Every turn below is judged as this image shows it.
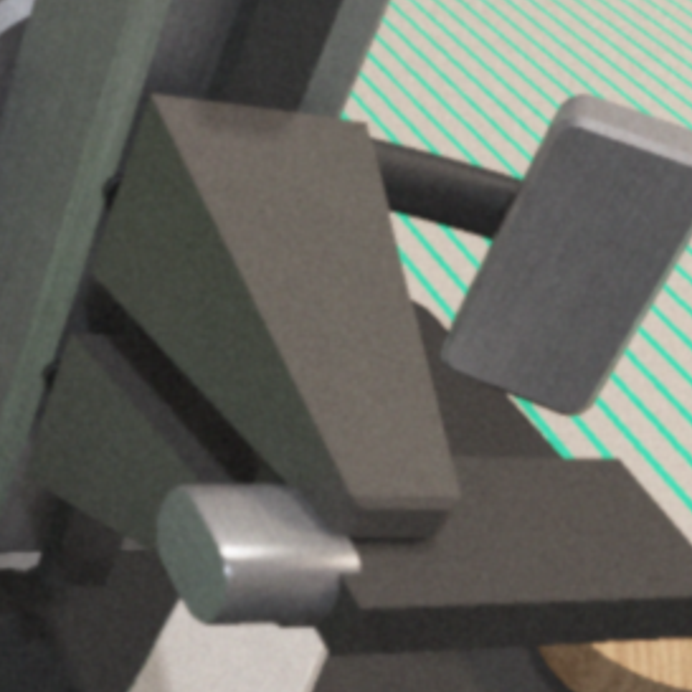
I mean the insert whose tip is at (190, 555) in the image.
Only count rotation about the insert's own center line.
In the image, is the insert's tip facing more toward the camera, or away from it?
toward
